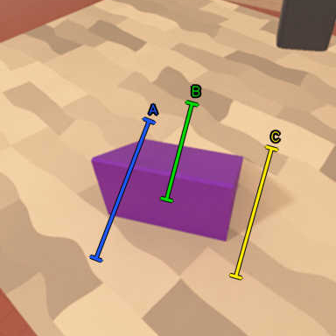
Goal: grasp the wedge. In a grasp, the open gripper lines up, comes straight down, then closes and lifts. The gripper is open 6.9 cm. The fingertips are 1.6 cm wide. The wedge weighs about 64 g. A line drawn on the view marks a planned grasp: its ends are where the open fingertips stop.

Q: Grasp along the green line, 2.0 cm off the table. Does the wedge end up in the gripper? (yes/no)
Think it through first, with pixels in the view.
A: Open fingertips: (166, 199) and (192, 103)
Way in: a finger hits the wedge at (184, 179).
Answer: no
